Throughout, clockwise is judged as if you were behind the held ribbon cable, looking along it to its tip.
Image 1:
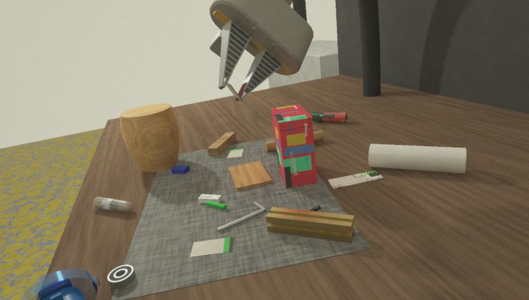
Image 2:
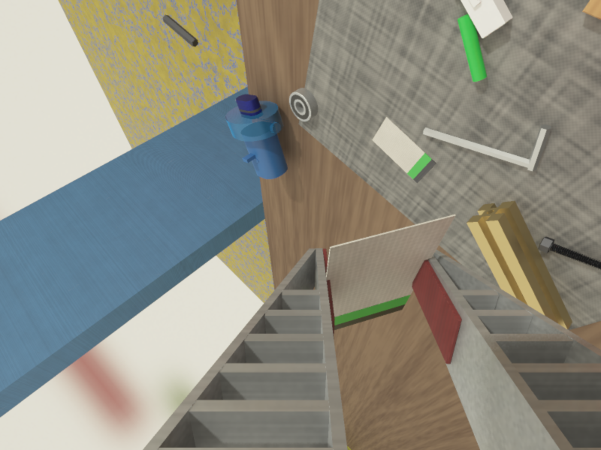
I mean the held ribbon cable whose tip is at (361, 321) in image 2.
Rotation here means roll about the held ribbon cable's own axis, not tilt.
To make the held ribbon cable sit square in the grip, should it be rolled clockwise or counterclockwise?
clockwise
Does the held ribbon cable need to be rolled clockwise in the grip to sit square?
yes
